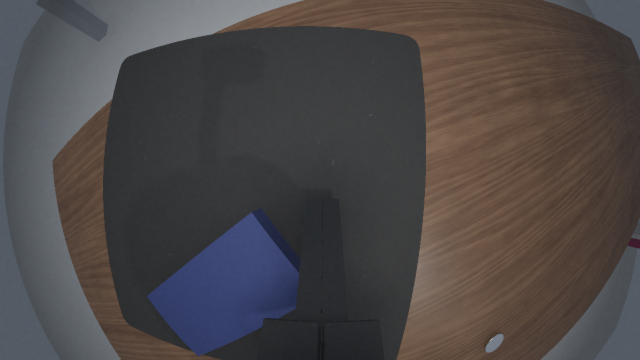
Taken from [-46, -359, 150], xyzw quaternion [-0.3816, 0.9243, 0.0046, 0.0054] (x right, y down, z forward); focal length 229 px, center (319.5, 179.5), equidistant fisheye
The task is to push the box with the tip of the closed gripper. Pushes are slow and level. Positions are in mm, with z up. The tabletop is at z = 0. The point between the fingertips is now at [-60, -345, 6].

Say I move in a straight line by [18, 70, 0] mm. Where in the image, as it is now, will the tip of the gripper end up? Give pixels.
[233, 259]

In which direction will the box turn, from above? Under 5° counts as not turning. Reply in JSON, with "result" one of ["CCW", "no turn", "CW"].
{"result": "CCW"}

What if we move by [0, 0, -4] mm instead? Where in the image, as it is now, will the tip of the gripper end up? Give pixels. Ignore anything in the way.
[323, 208]

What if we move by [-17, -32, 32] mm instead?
[390, 195]

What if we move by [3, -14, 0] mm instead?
[334, 189]
